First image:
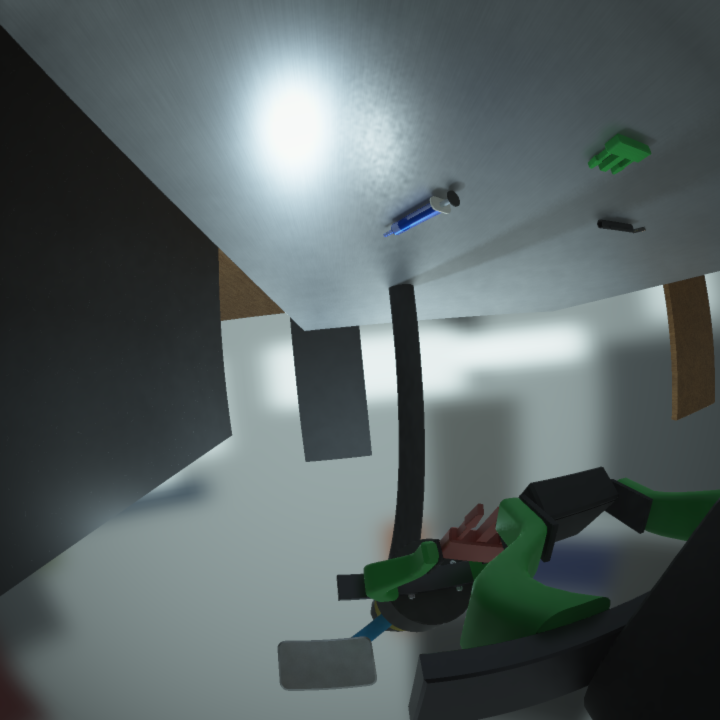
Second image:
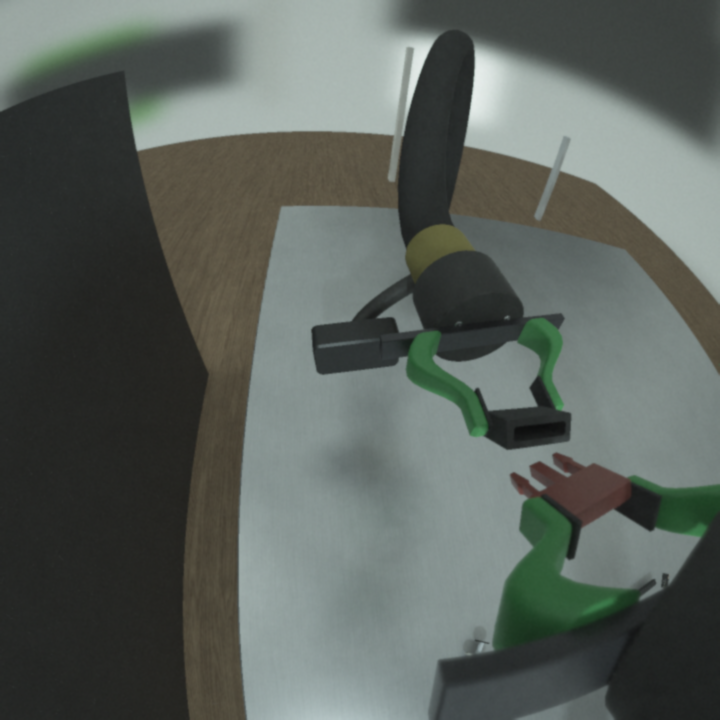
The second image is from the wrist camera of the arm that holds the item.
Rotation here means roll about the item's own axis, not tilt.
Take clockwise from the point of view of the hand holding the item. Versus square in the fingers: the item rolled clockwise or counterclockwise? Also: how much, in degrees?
counterclockwise, 17°
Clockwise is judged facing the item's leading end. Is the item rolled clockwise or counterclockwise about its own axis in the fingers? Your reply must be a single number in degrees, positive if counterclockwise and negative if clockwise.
-17
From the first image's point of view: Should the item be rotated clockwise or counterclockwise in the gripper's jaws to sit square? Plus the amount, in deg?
counterclockwise, 17°
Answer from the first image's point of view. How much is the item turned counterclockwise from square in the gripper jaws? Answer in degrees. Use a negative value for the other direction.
-17
